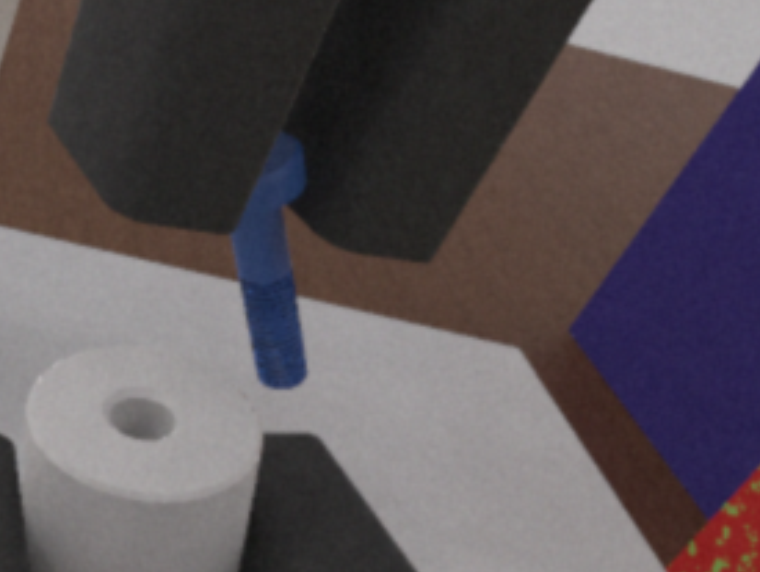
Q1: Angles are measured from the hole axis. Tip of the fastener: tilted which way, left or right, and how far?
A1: 15.1° to the right
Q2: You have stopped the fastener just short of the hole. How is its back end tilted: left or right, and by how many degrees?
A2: Left, 15.1°
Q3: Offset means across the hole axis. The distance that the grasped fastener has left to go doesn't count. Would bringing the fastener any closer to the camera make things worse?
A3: No
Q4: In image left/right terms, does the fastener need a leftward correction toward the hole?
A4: Yes
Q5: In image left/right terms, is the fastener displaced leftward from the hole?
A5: No
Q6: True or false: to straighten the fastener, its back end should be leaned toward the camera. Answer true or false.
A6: false
